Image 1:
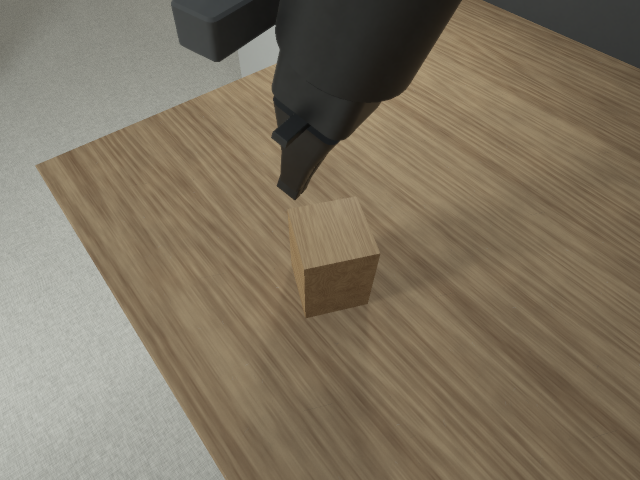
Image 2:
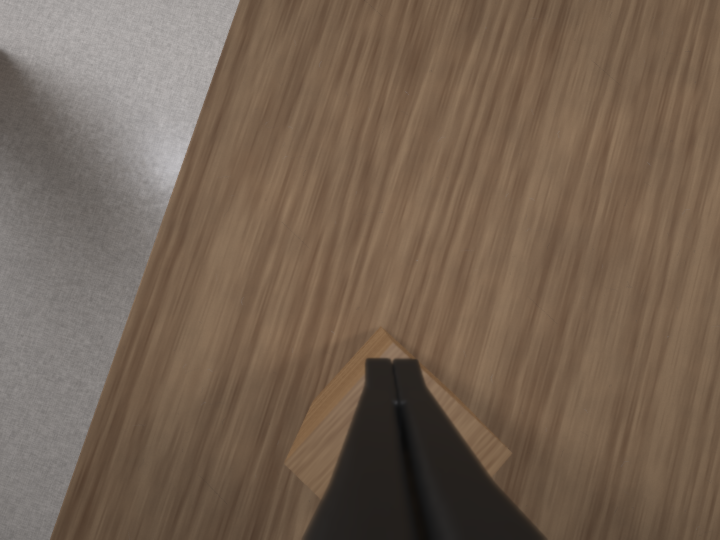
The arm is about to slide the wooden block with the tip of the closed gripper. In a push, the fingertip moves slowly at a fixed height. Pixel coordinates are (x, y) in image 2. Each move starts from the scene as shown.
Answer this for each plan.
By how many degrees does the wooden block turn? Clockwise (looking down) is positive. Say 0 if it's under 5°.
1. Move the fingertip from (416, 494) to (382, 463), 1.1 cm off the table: 17
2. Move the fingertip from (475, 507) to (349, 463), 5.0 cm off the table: 46
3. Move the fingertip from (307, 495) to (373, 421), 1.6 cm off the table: 0
